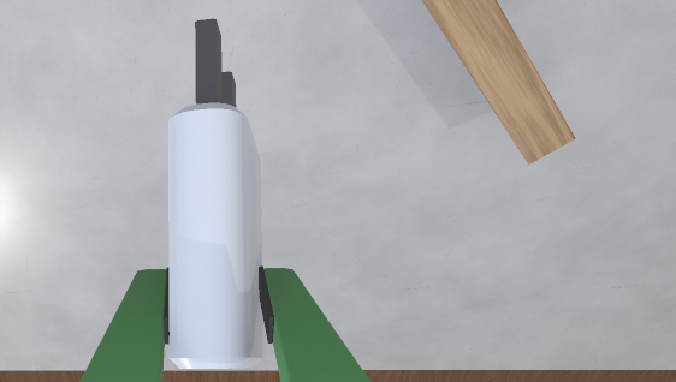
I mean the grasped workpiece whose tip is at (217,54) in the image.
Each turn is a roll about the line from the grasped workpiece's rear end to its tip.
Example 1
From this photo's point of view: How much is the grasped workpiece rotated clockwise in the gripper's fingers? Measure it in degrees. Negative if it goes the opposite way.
-11

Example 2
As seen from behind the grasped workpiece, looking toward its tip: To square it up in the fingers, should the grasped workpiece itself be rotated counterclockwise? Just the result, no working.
No
